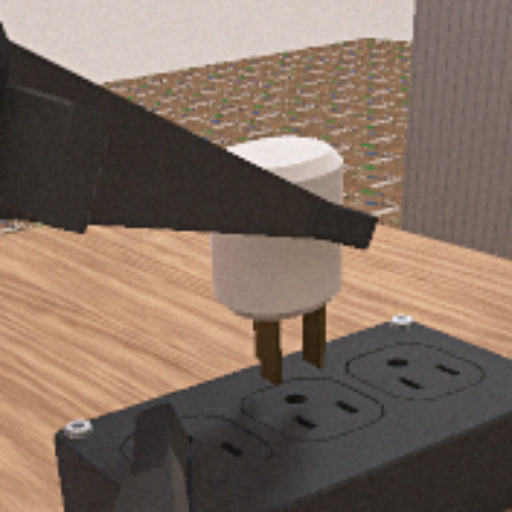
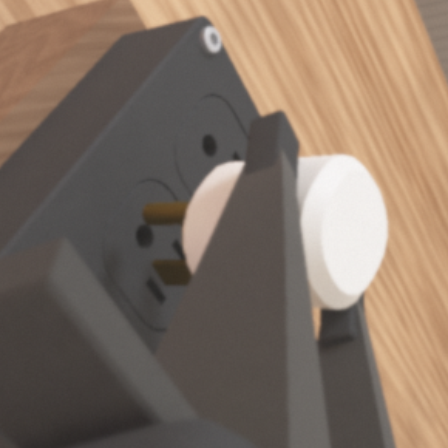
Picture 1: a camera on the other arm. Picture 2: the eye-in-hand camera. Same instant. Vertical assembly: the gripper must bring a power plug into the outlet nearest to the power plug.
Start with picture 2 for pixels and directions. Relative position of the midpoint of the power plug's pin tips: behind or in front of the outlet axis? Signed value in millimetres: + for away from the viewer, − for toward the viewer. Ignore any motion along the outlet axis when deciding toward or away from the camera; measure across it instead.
-7.7
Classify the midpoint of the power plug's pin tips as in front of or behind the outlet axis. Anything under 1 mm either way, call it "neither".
in front
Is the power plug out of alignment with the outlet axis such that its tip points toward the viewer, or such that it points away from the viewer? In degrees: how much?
1 deg away
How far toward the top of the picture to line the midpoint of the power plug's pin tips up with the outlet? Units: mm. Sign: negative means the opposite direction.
-4.5
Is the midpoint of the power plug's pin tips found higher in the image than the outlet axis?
yes
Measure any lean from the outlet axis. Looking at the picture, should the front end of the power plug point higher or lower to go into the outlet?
lower
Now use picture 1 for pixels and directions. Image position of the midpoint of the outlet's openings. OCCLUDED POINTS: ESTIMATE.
(311, 407)
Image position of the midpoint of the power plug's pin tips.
(279, 365)
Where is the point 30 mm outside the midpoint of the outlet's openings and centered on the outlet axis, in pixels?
(313, 283)
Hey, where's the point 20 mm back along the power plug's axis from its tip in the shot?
(277, 285)
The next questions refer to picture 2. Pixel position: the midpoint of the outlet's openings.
(157, 255)
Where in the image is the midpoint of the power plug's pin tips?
(161, 234)
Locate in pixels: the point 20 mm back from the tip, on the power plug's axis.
(234, 233)
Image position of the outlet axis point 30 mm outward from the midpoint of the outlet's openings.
(264, 248)
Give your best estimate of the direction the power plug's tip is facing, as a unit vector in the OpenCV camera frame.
[-0.84, -0.02, 0.54]
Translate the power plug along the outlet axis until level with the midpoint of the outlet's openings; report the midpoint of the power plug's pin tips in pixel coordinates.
(132, 237)
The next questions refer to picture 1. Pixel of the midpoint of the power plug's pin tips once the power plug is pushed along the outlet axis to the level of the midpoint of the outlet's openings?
(279, 399)
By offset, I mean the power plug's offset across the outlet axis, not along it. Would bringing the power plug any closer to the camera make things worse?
No
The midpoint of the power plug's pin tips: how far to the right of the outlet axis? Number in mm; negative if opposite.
-7.6
